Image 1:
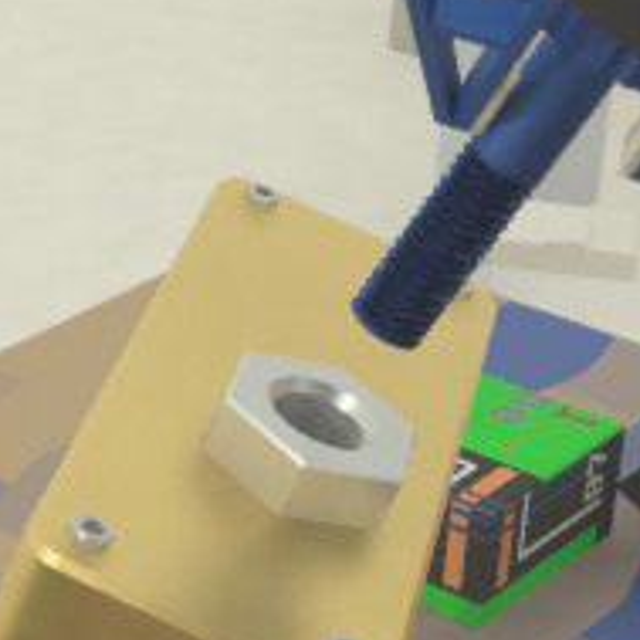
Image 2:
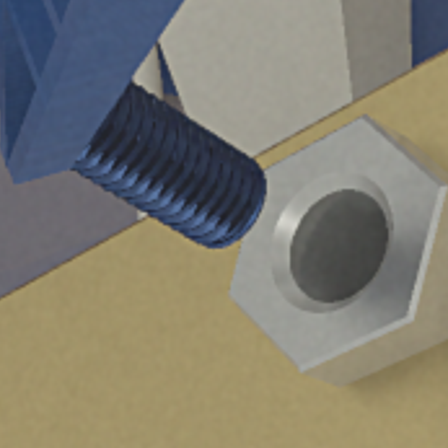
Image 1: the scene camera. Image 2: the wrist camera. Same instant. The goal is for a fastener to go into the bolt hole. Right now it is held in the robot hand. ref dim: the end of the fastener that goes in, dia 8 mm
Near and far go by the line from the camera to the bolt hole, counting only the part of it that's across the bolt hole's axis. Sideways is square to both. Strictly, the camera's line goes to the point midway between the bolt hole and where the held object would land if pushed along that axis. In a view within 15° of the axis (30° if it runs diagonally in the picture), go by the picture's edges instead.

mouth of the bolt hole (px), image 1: [323, 412]
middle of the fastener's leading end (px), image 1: [383, 324]
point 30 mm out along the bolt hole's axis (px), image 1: [452, 155]
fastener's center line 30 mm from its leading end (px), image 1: [564, 79]
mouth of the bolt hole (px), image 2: [330, 242]
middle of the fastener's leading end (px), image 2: [230, 204]
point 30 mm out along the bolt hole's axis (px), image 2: [95, 132]
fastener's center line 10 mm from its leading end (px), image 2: [146, 152]
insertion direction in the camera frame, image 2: [0.68, 0.13, 0.72]
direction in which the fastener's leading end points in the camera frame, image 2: [0.72, 0.27, 0.64]
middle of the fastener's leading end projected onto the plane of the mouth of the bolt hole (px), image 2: [303, 238]
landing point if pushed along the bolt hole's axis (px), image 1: [341, 408]
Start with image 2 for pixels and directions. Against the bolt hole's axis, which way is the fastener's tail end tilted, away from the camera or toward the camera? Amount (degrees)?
away, 8°
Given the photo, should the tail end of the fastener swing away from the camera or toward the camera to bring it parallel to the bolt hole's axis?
toward
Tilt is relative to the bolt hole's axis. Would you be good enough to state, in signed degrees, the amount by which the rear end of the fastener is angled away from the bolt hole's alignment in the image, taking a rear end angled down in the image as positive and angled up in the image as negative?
-5°
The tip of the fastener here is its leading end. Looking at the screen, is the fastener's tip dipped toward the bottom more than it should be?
Yes
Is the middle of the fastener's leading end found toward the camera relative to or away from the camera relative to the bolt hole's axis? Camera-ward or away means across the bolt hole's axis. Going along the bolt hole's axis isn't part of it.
away
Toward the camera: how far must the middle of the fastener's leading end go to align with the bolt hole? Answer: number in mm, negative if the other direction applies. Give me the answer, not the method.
2.7
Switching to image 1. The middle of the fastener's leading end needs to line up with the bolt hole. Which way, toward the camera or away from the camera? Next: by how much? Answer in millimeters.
toward, 2.4 mm
